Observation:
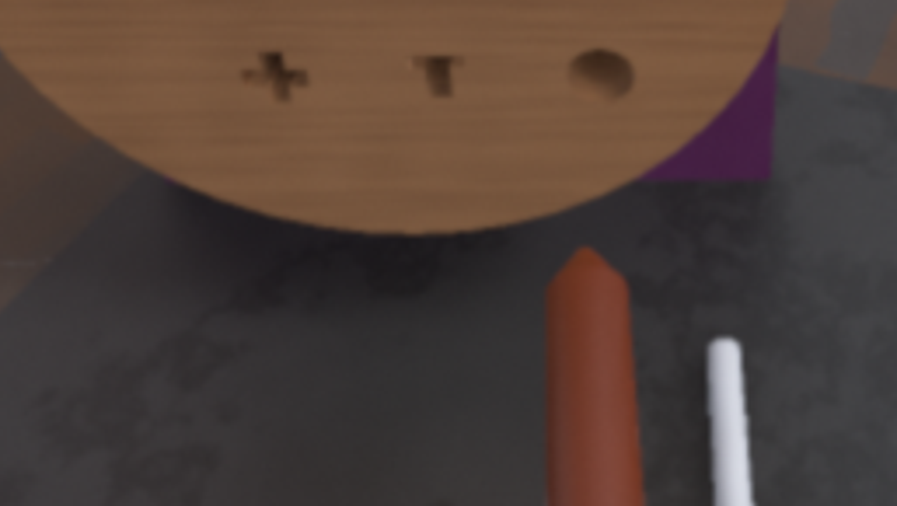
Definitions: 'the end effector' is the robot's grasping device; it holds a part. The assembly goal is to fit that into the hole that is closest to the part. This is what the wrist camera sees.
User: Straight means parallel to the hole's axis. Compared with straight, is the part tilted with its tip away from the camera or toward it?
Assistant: It's tilted with its tip toward the camera.
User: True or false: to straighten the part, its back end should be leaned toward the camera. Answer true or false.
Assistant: true
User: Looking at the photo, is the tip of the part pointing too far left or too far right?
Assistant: It's pointing too far left.
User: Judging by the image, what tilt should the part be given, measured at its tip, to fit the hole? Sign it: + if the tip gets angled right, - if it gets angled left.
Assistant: 5.9°
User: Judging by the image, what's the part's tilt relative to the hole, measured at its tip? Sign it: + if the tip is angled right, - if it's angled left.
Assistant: -5.9°
